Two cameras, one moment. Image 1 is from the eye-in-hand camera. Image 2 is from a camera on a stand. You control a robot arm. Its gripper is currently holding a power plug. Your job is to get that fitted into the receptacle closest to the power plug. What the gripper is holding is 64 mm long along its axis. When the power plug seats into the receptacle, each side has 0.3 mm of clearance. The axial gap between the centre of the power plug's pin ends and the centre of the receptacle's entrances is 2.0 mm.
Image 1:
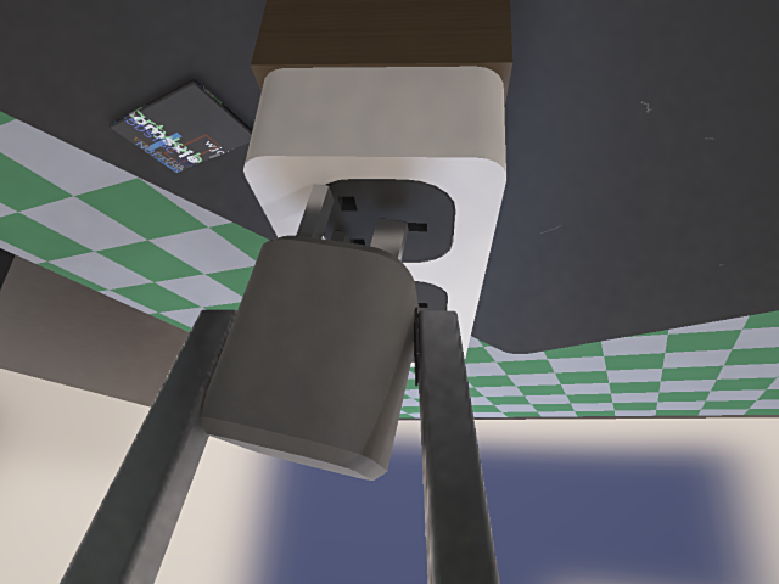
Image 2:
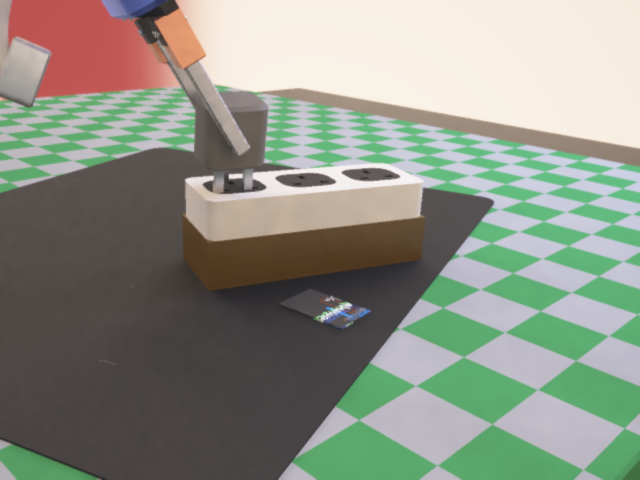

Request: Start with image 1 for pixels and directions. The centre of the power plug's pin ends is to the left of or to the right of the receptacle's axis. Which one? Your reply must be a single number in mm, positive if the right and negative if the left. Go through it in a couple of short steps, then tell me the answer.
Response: Tip at [367, 219], receptacle at [386, 226]
Gap along the axis ≈ 2.0 mm
Pushed straight in, it lands at [367, 213]
Its miss has a component of 19.4 px to the left
Scale that way ≈ 3.57 px/mm
Offset = 19.4 / 3.57 = 5.4 mm
Answer: -5.4
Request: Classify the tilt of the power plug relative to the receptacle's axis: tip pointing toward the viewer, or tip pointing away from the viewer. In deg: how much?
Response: Toward, 1°
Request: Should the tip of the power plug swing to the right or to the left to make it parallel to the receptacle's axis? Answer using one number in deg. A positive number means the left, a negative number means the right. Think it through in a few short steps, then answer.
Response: Tip at [367, 219]
50 mm back along its center line: [315, 397]
If it were straight, that would be at [348, 402]
The difference has a component of 33.6 px to the left
At about 4.3 px/mm, that's 33.6 / 4.3 = 7.8 mm
Its rear end leans asin(7.8 / 50) = 9° that way, so its tip points to the right
Answer: 9
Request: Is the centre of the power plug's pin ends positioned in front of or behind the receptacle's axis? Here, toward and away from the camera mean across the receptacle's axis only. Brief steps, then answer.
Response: Image 1: tip at [367, 219], receptacle at [386, 226]
Image 2: tip at [227, 185], receptacle at [234, 185]
Let g be the gap along the axis, d the offset away from image 1's camera, and s the offset to the right in image 1
s ≈ -5.4 mm
In image 1 it looks -1.5 mm out along the axis: 0.85 g + 0.52 d + 0.01 s = -1.5
In image 2 it looks -4.9 mm across the axis (right is positive): 0.98 d - 0.19 s = -4.9
Solving: g = 2.0 mm, d = -6.0 mm
Answer: In front
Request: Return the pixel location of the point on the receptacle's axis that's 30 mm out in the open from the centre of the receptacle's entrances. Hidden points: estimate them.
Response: [377, 324]
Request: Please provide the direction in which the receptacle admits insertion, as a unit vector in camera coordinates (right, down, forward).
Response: [0.07, -0.91, 0.41]
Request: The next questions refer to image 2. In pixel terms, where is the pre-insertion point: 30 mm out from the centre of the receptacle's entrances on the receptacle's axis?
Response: [234, 145]
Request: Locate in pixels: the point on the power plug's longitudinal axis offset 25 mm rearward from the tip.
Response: [229, 153]
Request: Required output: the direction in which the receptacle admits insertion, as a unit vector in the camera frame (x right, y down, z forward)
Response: [-0.04, 0.93, 0.36]
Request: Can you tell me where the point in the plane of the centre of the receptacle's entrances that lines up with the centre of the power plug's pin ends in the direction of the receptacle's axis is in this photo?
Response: [227, 188]
